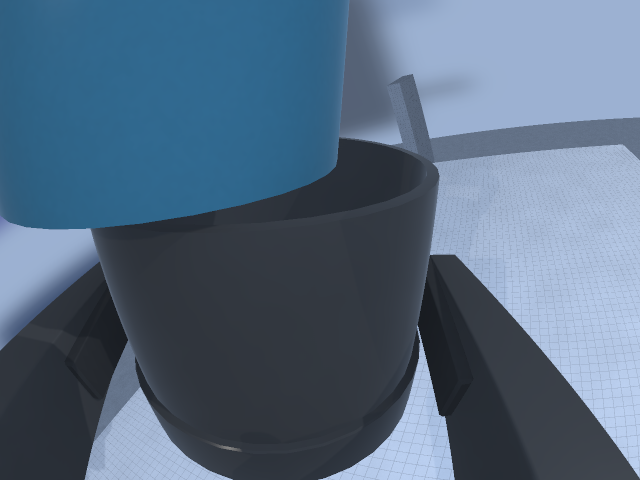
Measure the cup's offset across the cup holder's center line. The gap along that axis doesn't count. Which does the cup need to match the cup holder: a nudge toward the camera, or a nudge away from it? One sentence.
It needs a nudge away from the camera.
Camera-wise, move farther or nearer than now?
Farther
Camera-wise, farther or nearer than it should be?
Nearer
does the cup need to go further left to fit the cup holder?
no
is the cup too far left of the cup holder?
yes
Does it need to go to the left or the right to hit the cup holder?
right
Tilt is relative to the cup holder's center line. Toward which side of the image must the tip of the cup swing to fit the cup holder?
Right
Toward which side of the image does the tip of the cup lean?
Left
